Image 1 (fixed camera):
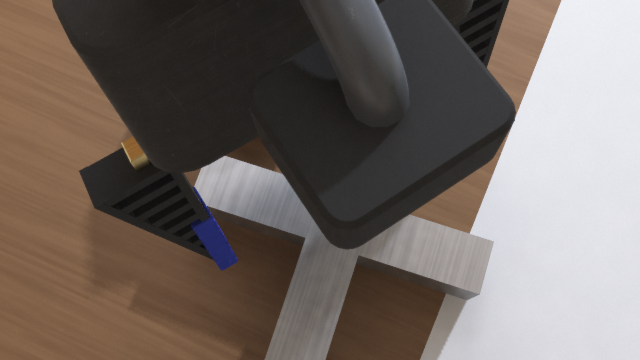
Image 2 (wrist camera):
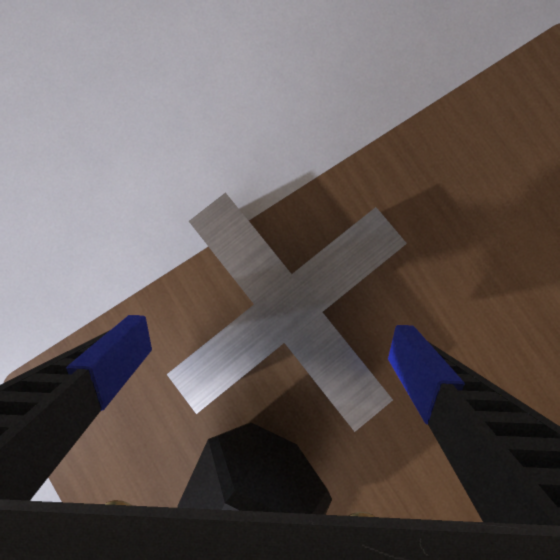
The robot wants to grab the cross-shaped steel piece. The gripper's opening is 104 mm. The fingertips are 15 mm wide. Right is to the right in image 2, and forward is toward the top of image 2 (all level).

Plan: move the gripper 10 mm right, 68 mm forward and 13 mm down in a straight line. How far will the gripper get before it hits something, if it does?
About 46 mm
